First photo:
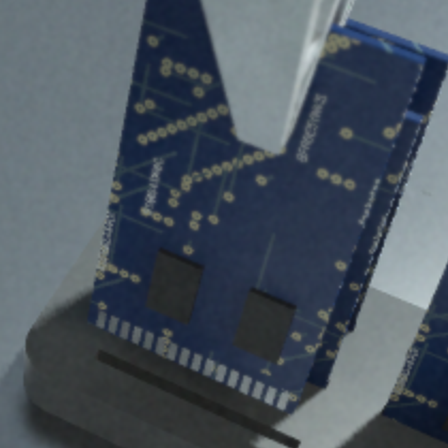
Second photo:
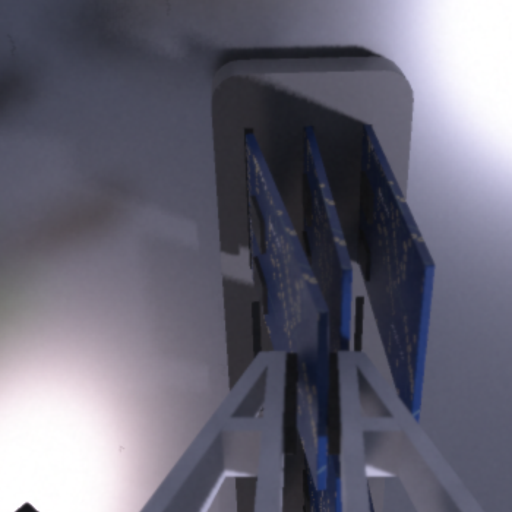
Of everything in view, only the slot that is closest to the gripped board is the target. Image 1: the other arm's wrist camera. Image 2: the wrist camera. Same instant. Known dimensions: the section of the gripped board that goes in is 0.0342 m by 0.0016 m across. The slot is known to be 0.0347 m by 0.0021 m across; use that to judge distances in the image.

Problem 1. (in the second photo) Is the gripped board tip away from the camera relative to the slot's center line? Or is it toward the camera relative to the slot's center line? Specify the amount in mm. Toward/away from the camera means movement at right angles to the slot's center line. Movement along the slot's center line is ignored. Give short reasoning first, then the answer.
The second photo: tip at x=252, y=209, slot at x=251, y=202
The first photo: tip at x=189, y=365, slot at x=195, y=398
Let g be the gap along the axis, d the offset away from the second photo's camera, and s the offset to the right in the second photo
s ≈ 0.1 mm
In the second photo it looks 1.6 mm out along the axis: 0.44 g + 0.9 d = 1.6
In the first photo it looks 4.8 mm out along the axis: 0.56 g - 0.15 d + 0.82 s = 4.8
Solving: g = 7.9 mm, d = -2.1 mm
So: Toward, 2.1 mm
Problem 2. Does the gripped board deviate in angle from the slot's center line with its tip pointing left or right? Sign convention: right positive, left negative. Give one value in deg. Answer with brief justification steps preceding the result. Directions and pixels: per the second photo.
Tip at x=252, y=209
50 mm back along its center line: x=301, y=347
If it were straight, that would be at x=265, y=348
The difference has a component of 35.8 px right
At about 6.17 px/mm, that's 35.8 / 6.17 = 5.8 mm
Its back end leans asin(5.8 / 50) = 7° that way, so its tip points left
So: -7
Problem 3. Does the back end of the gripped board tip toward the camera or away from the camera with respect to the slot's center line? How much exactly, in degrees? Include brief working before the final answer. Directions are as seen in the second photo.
Tip at x=252, y=209
50 mm back along its center line: x=301, y=347
If it were straight, that would be at x=265, y=348
The difference has a component of 3.5 px away from the camera
At about 4.97 px/mm, that's 3.5 / 4.97 = 0.7 mm
Its back end leans asin(0.7 / 50) = 1° that way, so its tip points toward the camera
So: Away, 1°
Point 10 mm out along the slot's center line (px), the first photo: x=203, y=362
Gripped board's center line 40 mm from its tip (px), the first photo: x=242, y=169
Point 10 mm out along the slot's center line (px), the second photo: x=253, y=222
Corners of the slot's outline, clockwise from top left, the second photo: x=243, y=128, x=253, y=127, x=258, y=268, x=249, y=269
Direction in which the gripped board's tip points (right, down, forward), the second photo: [-0.22, -0.53, 0.82]
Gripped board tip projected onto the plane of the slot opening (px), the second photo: x=251, y=193
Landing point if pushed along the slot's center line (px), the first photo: x=183, y=393
